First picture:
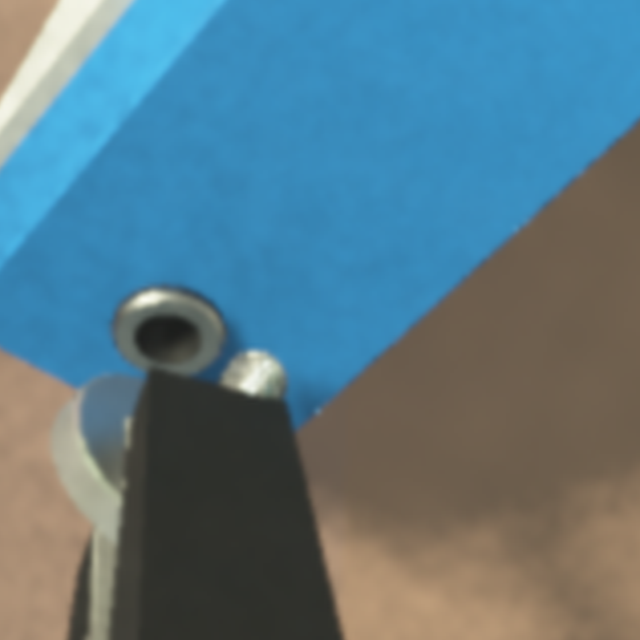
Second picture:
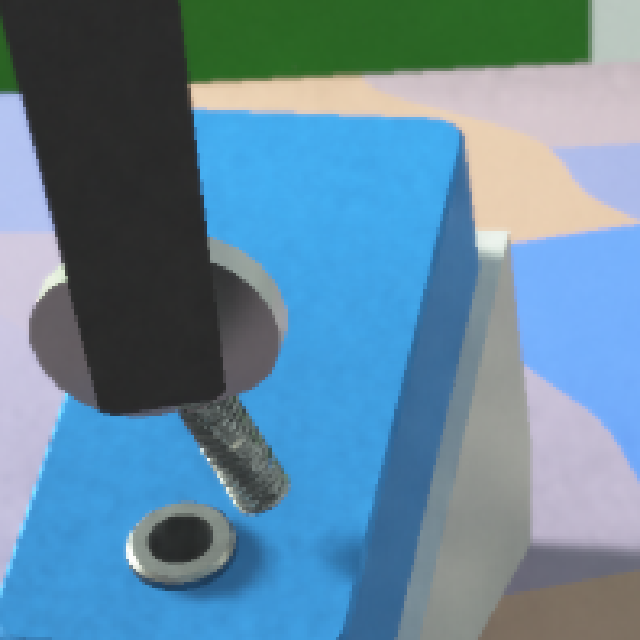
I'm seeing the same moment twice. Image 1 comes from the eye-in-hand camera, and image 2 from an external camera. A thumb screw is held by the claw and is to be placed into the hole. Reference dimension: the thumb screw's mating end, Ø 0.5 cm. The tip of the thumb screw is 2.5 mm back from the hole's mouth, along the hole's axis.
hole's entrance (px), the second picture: [180, 538]
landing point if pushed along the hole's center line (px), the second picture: [268, 516]
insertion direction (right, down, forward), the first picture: [0.07, -0.72, 0.69]
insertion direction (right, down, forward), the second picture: [0.07, 0.71, 0.70]
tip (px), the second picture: [264, 495]
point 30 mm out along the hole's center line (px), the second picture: [123, 269]
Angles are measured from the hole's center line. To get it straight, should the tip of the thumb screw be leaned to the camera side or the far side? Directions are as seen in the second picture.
Lean it 11° to the far side.
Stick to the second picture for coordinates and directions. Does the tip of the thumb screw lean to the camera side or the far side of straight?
It leans to the camera side, by 11°.
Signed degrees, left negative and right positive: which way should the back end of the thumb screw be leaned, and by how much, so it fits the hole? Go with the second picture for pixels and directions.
+18°
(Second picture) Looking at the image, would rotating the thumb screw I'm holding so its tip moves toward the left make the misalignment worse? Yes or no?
No
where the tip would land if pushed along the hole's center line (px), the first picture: [259, 356]
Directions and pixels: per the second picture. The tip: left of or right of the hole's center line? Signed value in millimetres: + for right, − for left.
7.5
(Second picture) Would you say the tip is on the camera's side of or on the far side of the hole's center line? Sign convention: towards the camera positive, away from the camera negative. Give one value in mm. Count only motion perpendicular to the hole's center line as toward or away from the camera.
-0.5
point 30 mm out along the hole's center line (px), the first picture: [135, 637]
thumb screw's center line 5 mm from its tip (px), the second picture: [237, 451]
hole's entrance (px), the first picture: [167, 339]
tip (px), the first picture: [258, 378]
